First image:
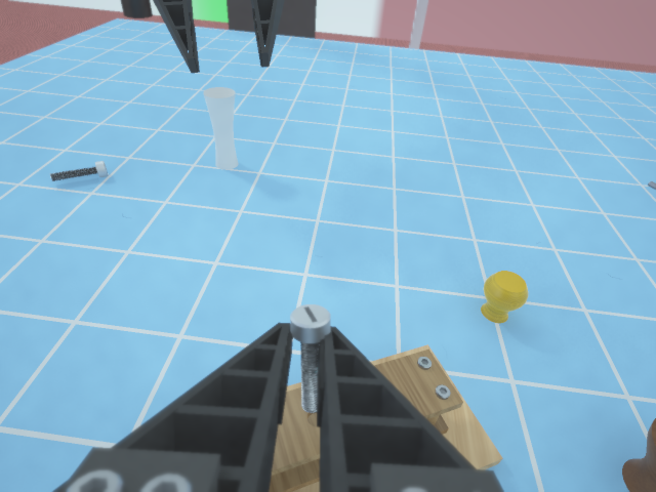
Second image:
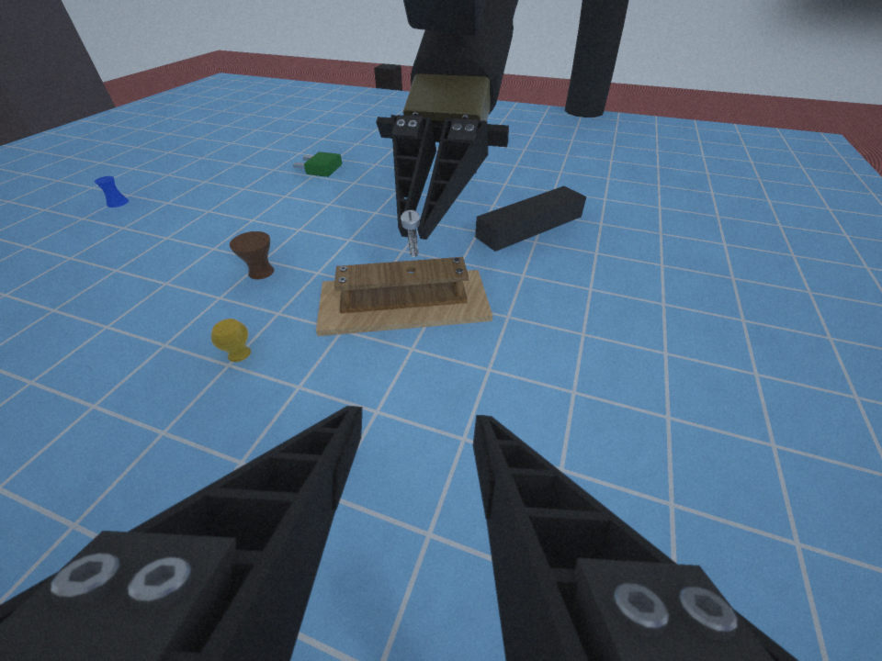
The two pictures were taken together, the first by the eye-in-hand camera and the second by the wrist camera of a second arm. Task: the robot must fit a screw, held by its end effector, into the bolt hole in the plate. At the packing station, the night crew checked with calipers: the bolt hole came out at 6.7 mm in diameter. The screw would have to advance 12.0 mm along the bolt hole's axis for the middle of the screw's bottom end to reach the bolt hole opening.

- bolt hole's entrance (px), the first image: [316, 417]
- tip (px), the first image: [311, 405]
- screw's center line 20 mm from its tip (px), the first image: [310, 355]
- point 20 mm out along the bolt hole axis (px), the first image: [320, 385]
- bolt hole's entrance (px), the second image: [410, 270]
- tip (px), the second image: [414, 253]
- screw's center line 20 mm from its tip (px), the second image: [411, 233]
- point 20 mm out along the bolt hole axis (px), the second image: [409, 245]
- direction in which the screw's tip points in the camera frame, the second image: [0.01, 0.50, 0.87]
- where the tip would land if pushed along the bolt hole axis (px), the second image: [415, 268]
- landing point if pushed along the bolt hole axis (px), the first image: [309, 424]
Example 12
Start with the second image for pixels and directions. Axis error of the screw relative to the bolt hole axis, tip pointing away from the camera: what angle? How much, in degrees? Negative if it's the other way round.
+16
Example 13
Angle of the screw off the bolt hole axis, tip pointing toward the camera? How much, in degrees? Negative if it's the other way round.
-16
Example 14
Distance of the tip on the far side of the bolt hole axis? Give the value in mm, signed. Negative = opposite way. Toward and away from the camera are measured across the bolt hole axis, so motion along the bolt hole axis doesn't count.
+1.6
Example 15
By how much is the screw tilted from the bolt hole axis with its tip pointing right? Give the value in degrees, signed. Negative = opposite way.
+2
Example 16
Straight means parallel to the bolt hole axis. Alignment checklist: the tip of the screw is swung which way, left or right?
right
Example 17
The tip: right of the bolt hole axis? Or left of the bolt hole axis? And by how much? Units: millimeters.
3.0 mm right
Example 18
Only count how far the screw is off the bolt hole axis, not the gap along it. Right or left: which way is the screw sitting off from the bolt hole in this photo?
right
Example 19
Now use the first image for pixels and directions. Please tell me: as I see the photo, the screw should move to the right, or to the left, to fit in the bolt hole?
To the right
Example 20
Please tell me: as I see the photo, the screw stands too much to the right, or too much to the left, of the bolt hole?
Too much to the left
